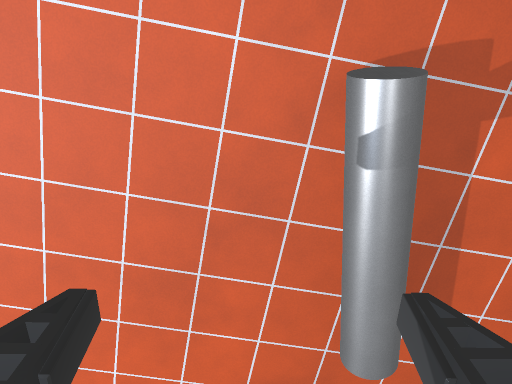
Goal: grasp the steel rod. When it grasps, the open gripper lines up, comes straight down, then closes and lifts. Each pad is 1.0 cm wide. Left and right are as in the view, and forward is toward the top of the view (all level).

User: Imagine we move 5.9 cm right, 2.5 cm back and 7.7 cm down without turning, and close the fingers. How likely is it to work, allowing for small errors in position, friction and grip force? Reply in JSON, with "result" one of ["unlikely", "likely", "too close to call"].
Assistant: {"result": "likely"}

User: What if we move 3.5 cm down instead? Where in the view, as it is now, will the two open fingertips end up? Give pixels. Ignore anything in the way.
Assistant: [133, 236] and [366, 240]

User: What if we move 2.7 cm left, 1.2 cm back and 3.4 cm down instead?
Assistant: [60, 268] and [286, 271]
